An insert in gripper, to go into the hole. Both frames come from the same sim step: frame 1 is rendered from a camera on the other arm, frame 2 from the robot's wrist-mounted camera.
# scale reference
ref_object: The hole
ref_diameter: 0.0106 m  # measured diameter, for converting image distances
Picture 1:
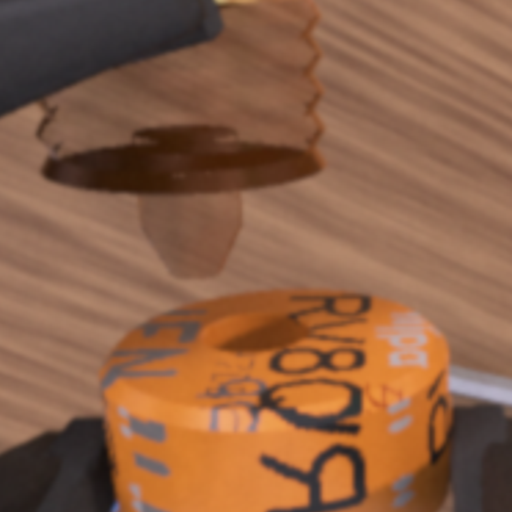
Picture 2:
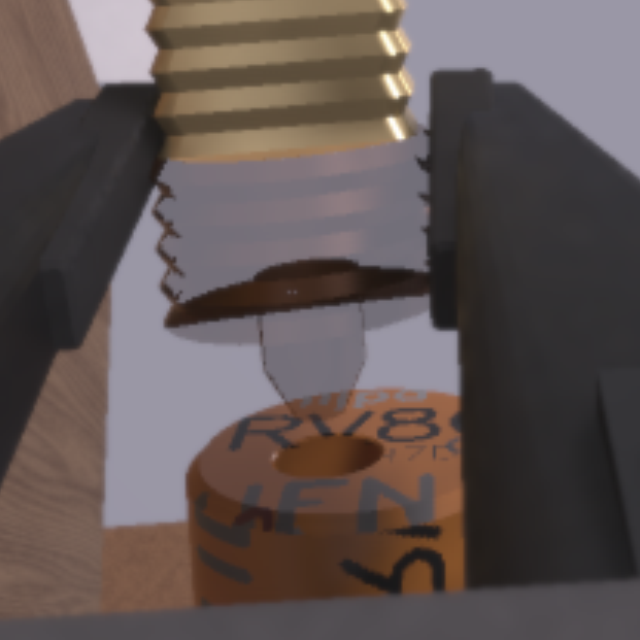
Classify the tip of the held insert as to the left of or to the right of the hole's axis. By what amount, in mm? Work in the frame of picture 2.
left, 0.6 mm
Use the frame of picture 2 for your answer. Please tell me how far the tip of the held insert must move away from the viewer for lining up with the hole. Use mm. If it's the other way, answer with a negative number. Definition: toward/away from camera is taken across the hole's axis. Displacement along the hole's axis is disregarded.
5.4
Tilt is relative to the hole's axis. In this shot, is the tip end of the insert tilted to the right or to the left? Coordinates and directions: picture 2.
It's tilted to the right.
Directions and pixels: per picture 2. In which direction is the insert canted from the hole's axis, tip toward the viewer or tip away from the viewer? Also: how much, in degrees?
toward, 1.7°
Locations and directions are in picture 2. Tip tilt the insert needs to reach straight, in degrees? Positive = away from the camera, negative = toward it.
+1.7°
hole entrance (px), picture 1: [256, 331]
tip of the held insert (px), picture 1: [195, 273]
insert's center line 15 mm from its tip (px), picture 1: [183, 119]
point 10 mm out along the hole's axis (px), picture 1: [247, 236]
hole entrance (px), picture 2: [328, 454]
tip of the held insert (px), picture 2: [319, 412]
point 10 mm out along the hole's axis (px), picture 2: [322, 357]
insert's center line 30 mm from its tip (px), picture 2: [289, 97]
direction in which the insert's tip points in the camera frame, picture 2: [0.08, 0.99, 0.10]
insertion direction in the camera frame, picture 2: [0.03, 0.99, 0.12]
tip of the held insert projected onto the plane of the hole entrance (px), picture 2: [323, 477]
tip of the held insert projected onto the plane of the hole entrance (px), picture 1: [202, 333]
